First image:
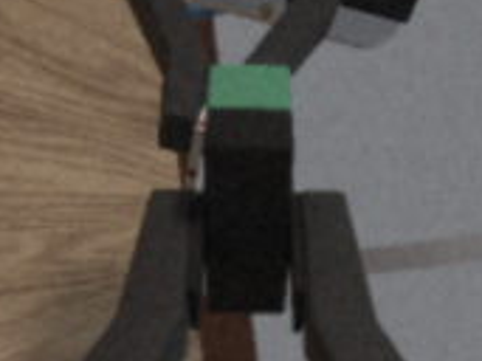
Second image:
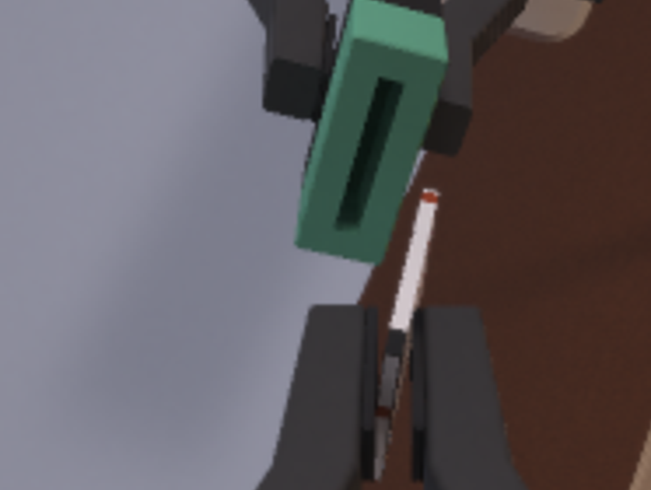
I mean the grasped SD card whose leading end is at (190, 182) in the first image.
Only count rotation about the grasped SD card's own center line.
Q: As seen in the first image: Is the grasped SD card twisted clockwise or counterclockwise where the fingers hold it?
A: Counterclockwise
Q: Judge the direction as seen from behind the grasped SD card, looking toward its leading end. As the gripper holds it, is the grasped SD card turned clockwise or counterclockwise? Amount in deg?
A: Clockwise, 6°
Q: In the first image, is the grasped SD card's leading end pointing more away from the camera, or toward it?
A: Toward
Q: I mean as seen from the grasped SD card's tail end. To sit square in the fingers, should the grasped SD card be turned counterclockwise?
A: Yes
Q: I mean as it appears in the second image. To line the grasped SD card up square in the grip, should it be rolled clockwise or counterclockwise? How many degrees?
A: Counterclockwise, 6°
